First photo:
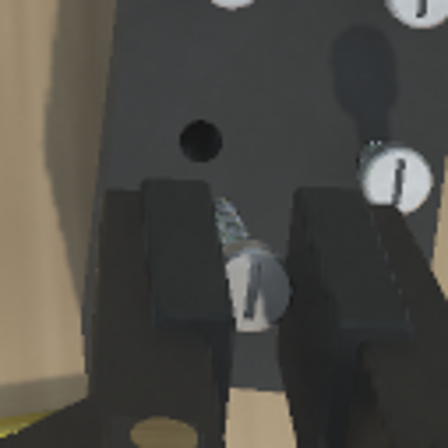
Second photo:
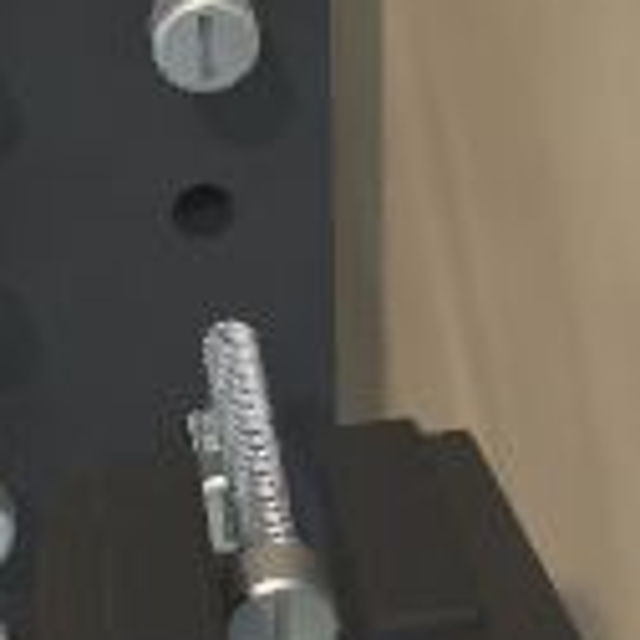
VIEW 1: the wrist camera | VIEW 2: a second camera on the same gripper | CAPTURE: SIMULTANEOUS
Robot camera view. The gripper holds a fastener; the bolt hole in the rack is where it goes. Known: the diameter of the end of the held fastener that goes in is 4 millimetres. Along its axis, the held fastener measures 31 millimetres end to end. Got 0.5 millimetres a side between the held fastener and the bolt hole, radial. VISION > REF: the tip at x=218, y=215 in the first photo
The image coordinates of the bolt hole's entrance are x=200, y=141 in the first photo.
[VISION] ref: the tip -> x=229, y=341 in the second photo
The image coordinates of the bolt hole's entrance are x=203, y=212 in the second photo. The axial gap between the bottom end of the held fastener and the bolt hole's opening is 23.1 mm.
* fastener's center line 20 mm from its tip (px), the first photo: x=238, y=261
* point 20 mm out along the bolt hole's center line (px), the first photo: x=217, y=178
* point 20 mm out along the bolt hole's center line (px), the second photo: x=229, y=355
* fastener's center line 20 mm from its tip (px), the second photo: x=261, y=519
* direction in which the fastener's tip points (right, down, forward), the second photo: [-0.04, -0.54, 0.84]
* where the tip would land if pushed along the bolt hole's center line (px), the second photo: x=199, y=175
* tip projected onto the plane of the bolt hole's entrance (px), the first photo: x=198, y=169
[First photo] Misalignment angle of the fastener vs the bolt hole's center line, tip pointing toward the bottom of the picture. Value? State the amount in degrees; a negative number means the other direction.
1
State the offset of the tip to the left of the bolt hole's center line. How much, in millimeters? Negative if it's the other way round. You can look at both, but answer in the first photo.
0.2
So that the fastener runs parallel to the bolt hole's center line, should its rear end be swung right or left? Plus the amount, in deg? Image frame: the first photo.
0°
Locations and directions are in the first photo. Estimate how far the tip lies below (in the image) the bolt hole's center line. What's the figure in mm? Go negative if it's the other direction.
3.4
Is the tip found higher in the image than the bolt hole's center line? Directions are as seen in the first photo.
no
